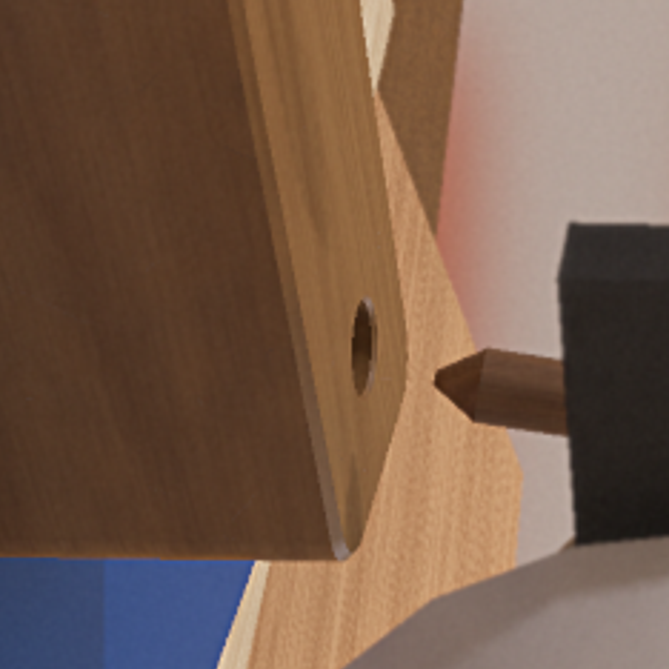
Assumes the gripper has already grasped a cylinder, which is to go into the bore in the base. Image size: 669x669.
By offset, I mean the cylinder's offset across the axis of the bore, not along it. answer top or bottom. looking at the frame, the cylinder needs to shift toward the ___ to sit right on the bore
top

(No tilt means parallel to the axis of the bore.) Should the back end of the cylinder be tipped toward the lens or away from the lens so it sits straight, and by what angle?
Toward the lens, 7°

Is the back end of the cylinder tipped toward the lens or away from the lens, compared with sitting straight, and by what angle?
Away from the lens, 7°

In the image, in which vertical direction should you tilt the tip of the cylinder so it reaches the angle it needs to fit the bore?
Down

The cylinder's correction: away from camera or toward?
Away from the camera.

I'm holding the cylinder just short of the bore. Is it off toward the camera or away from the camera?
It's off toward the camera.

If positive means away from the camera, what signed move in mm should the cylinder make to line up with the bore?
+4 mm
